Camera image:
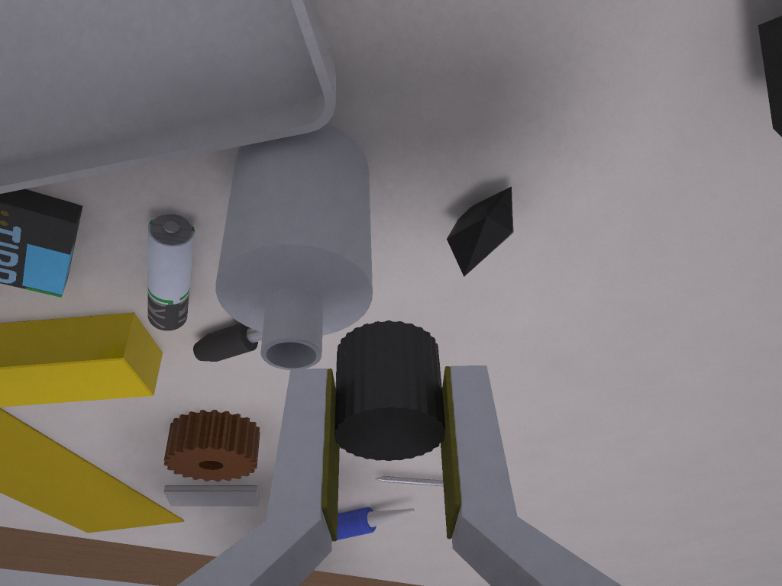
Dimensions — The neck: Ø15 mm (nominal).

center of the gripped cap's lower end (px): (387, 351)
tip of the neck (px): (291, 355)
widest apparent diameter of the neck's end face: 61 px
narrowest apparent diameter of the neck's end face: 31 px
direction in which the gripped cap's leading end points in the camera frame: [-0.02, -0.76, 0.65]
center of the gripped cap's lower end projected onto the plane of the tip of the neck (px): (385, 309)

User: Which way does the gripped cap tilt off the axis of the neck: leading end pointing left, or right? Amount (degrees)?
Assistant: right, 1 degree

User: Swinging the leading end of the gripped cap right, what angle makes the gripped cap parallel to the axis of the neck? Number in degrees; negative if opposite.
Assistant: -1

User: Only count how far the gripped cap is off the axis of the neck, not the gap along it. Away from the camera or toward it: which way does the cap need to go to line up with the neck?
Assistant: away

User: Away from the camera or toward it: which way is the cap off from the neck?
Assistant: toward

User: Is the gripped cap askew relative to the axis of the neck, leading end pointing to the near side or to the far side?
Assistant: far side

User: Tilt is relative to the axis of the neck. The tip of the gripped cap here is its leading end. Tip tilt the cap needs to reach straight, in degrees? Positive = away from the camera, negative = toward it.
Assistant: -4°
